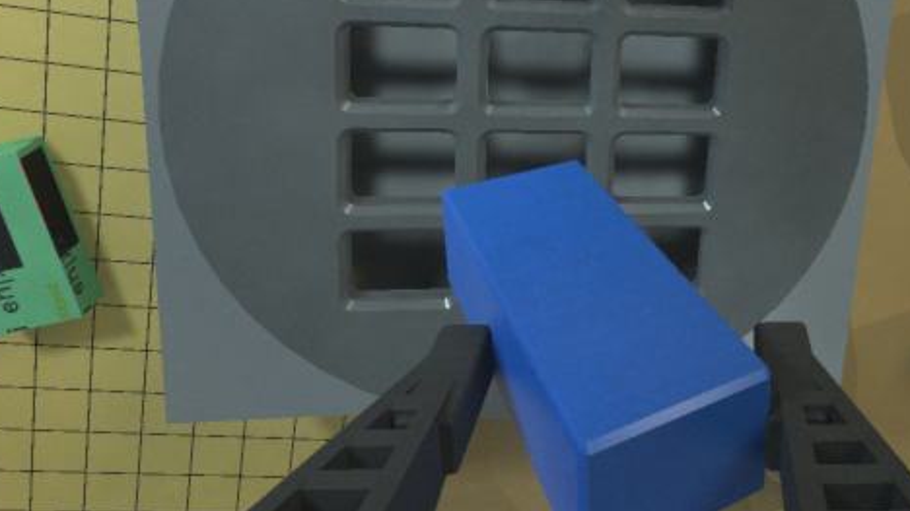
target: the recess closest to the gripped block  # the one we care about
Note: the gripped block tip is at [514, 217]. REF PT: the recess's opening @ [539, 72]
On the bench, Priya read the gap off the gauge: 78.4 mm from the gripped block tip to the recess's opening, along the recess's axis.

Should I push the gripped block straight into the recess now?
Not yet. Swing the gripped block's tail end 20° to the left, pivoting on its leading end. Twist it 5° clockwise, as seen from its tail end. Move the gripped block 2.7 mm to the right and 3.9 mm nearer to the camera. Then slide it straight in.
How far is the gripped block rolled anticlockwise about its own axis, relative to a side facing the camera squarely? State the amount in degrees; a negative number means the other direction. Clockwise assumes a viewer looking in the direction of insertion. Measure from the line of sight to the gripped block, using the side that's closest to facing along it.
-25
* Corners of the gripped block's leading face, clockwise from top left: [445, 192], [573, 162], [575, 240], [452, 275]
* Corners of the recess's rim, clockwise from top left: [487, 32], [594, 35], [590, 110], [485, 108]
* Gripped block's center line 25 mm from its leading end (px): [561, 288]
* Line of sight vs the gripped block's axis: 34°
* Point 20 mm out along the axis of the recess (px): [538, 95]
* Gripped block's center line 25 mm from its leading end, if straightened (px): [506, 293]
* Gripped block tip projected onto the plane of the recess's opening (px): [529, 84]
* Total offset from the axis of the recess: 4.8 mm
